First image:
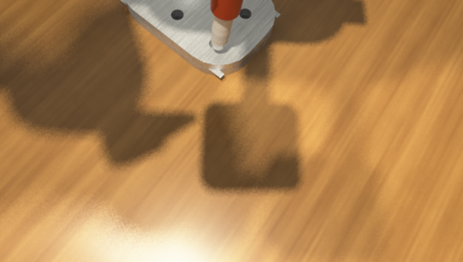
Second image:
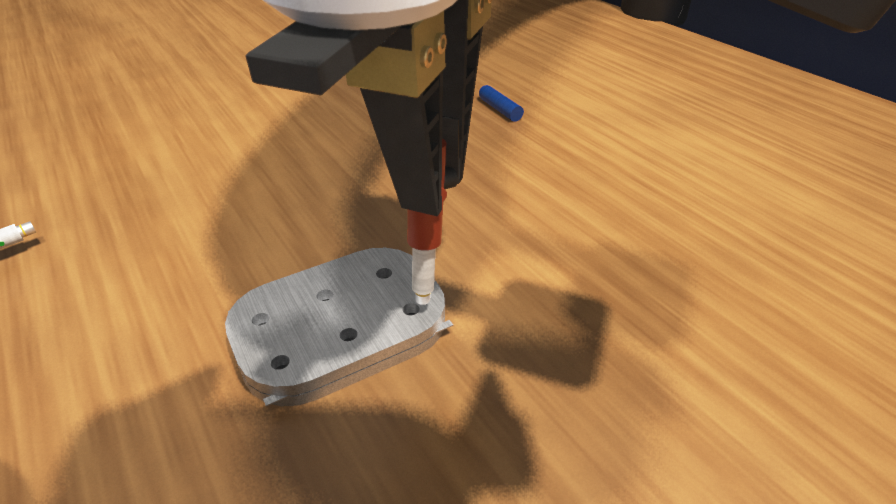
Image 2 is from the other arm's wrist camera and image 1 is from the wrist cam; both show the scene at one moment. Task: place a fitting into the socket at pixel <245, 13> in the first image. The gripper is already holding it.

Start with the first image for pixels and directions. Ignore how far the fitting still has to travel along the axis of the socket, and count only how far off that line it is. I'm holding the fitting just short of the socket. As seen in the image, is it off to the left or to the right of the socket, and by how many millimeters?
To the left, 11.9 mm

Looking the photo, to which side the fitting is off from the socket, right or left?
Left

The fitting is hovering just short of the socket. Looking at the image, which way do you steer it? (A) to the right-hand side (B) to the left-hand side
A

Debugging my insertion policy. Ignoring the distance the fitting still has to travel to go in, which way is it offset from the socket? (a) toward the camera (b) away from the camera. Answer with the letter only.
a

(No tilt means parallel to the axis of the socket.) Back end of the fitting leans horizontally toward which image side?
Right

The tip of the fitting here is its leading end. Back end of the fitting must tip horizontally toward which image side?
Left
